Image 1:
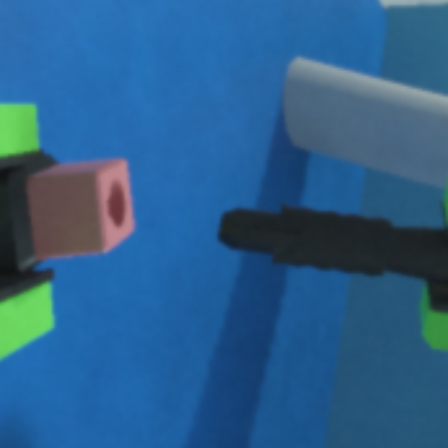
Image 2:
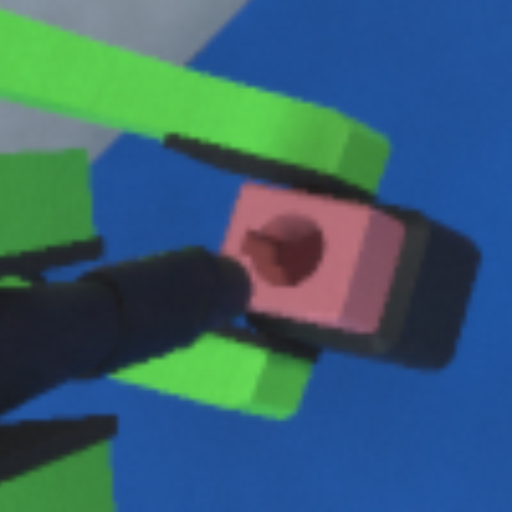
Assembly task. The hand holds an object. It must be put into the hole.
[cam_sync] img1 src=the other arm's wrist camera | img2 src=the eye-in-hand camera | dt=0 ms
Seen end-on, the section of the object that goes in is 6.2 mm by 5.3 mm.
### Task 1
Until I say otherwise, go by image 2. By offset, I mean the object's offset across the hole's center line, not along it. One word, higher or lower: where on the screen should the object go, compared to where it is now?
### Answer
higher
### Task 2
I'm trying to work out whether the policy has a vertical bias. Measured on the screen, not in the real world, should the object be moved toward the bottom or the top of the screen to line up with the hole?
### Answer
Top
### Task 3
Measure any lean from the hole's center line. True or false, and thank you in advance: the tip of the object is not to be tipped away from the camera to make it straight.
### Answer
True
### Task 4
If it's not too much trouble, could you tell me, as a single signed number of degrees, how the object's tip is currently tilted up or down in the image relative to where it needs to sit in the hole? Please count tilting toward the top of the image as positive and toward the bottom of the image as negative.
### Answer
+13.8°
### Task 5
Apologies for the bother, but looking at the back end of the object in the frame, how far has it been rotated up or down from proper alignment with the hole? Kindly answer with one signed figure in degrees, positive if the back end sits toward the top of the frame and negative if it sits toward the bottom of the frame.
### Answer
-13.8°
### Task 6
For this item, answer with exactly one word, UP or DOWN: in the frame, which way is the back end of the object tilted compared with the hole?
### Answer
DOWN
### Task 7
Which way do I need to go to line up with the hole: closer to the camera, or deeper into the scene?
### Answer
Deeper into the scene.
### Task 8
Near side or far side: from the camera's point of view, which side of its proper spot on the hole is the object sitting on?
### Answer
Near side
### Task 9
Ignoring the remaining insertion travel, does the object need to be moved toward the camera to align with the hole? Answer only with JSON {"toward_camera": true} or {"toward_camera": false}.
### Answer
{"toward_camera": false}
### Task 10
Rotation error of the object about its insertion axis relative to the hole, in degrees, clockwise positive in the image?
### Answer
+6.3
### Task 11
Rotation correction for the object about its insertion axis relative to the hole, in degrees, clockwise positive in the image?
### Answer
-6.3
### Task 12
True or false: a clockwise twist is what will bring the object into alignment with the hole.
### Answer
False
